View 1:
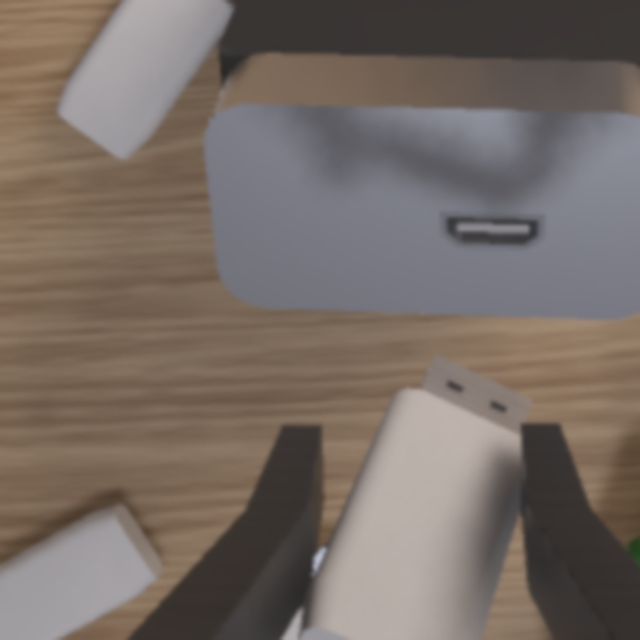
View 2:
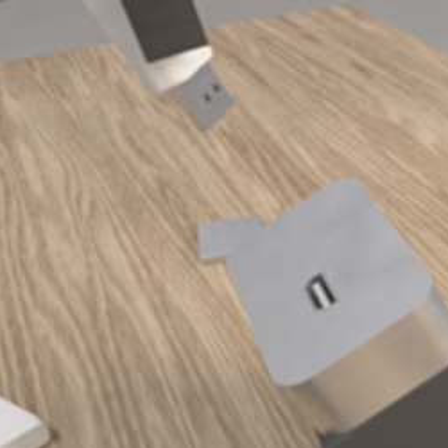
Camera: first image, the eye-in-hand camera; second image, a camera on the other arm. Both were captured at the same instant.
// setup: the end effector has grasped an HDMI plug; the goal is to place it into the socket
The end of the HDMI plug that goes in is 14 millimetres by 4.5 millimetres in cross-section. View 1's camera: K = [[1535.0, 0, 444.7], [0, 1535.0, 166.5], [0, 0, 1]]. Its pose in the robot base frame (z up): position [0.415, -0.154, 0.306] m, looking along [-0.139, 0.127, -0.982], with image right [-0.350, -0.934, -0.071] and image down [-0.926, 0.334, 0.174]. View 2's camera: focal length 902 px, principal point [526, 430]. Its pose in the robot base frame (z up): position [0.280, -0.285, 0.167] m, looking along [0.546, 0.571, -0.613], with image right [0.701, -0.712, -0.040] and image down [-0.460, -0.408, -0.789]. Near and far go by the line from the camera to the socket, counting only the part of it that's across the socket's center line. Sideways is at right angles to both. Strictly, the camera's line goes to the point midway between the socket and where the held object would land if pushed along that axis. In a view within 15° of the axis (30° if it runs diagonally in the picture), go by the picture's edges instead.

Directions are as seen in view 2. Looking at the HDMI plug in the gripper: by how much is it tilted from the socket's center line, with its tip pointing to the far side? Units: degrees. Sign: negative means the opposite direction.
-11

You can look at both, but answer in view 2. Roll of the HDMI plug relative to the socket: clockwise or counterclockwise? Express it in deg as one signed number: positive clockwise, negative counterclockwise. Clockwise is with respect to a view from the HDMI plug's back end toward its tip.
21

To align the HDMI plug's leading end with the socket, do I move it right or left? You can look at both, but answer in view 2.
Left

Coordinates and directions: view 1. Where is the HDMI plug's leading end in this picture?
[478, 387]

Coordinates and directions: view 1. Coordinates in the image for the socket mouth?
[492, 231]

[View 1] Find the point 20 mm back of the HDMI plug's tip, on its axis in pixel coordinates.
[439, 492]

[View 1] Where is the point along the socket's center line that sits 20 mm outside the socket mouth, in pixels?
[486, 309]

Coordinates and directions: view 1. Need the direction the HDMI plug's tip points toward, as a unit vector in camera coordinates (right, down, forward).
[0.25, -0.52, 0.81]

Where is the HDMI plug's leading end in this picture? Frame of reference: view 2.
[216, 119]

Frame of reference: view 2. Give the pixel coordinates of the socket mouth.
[319, 292]

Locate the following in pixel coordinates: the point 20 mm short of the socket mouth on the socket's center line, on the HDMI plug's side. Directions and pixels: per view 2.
[266, 221]

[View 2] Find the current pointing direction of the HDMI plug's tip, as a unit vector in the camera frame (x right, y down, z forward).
[0.45, 0.71, 0.53]

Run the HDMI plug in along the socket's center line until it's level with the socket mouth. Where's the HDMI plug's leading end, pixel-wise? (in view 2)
[334, 283]

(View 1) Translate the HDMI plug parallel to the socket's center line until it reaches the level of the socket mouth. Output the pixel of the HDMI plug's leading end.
[493, 210]
